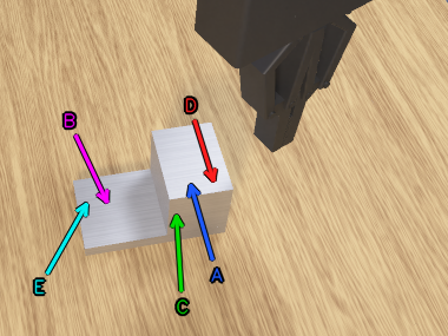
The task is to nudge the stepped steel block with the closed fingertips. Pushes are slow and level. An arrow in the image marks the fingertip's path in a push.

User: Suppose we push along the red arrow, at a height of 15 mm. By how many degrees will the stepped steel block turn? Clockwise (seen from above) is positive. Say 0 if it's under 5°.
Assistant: 29
